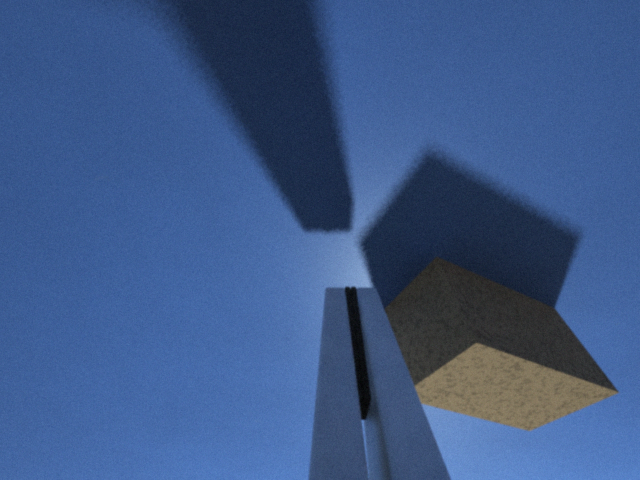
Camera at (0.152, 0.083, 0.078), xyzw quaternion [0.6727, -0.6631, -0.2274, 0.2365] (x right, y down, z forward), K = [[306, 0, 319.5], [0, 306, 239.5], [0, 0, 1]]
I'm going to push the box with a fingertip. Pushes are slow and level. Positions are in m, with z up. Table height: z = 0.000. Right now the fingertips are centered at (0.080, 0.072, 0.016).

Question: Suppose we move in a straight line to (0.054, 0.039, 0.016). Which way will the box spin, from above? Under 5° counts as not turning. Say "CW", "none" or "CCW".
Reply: CCW
